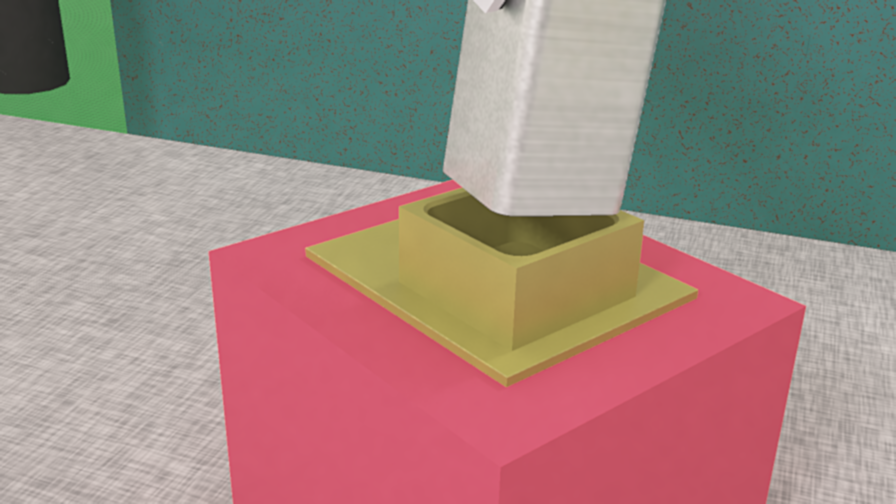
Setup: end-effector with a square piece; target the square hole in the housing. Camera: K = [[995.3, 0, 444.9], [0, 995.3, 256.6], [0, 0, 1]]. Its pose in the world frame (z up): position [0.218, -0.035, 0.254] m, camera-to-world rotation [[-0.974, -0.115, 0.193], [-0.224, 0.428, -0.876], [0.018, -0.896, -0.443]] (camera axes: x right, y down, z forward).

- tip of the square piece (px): (529, 189)
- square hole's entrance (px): (520, 213)
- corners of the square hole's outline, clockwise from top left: (418, 207), (523, 175), (624, 219), (517, 258)
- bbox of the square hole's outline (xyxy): [418, 175, 624, 258]
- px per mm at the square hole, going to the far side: 1.5
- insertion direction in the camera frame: [-0.02, 0.90, 0.44]
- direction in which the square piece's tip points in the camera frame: [-0.14, 0.92, 0.37]
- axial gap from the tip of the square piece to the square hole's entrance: 6 mm
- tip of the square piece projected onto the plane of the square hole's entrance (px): (528, 209)
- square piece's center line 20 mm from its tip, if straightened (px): (533, 115)
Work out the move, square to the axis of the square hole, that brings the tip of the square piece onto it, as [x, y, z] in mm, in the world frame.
[1.6, 2.7, 0.0]
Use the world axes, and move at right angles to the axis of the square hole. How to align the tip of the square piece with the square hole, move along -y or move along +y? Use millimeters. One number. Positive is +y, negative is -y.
3
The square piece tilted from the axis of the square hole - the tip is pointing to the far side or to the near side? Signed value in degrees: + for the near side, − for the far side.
5.2
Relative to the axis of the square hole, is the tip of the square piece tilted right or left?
left
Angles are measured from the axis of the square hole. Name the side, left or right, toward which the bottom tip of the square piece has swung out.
left
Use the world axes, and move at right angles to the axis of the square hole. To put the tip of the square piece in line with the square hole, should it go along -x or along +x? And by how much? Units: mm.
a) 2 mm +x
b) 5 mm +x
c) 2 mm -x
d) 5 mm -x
a
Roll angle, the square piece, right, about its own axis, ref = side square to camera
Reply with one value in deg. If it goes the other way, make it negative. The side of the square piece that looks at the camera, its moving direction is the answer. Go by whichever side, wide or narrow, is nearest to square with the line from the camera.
31.5
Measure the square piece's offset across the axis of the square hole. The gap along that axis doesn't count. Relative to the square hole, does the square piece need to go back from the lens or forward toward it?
Forward toward the lens, 2 mm.
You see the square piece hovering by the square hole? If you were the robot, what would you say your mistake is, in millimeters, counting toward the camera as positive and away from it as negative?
-2 mm
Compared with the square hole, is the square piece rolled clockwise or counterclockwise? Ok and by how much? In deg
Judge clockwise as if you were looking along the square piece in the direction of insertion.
15.9° clockwise
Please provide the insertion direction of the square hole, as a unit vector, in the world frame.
[0.00, 0.00, -1.00]
